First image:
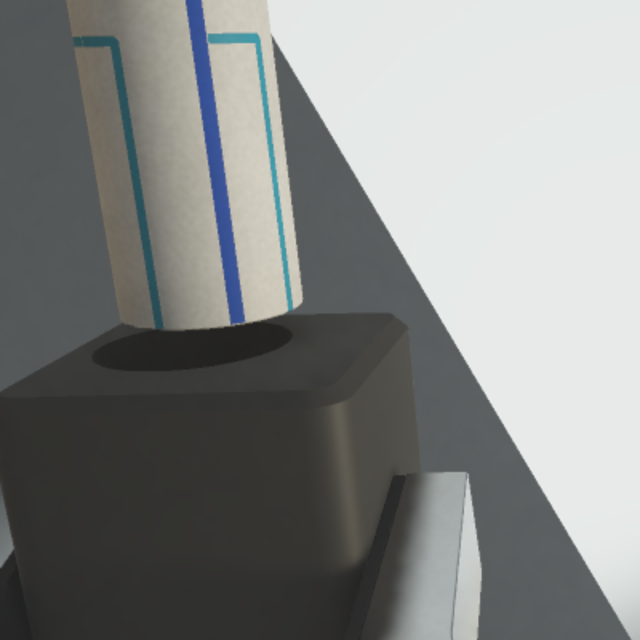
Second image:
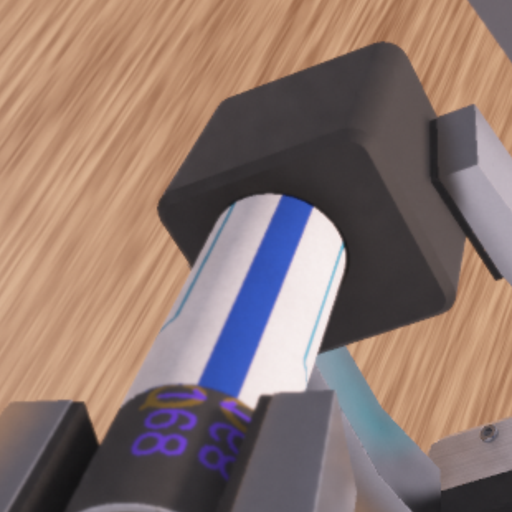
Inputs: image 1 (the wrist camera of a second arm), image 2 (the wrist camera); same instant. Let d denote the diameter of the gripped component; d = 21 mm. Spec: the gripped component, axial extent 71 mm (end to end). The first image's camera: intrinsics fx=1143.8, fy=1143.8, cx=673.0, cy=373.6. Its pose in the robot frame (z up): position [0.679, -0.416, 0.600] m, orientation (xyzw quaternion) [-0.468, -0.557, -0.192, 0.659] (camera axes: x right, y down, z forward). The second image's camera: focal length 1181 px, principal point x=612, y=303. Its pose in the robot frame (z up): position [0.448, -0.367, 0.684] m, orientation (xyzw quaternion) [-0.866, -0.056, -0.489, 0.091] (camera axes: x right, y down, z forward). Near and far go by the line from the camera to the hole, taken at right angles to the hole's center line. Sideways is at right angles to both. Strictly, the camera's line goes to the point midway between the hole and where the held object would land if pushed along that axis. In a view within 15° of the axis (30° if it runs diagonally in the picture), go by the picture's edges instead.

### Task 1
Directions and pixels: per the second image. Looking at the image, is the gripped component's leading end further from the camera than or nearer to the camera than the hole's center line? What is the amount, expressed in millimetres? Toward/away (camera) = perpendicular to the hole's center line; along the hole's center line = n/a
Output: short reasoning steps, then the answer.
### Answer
The second image: leading end at x=279, y=250, hole at x=279, y=253
The first image: leading end at x=214, y=310, hole at x=194, y=344
Let g be the gap along the axis, d the offset away from the second image's camera, and s the offset to the right in the second image
s ≈ -0.1 mm
In the second image it looks -0.4 mm out along the axis: 0.56 g + 0.83 d = -0.4
In the first image it looks 3.9 mm out along the axis: 0.97 g - 0.08 d - 0.23 s = 3.9
Solving: g = 3.7 mm, d = -3.0 mm
So: 3.0 mm nearer
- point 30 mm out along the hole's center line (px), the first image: x=157, y=91
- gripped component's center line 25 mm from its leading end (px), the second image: x=241, y=341
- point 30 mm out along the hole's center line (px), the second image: x=234, y=361
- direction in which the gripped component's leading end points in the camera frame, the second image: [-0.02, -0.55, 0.83]
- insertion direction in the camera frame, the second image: [-0.02, -0.55, 0.83]
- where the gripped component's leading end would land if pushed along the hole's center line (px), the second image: x=284, y=239
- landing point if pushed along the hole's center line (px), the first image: x=218, y=339
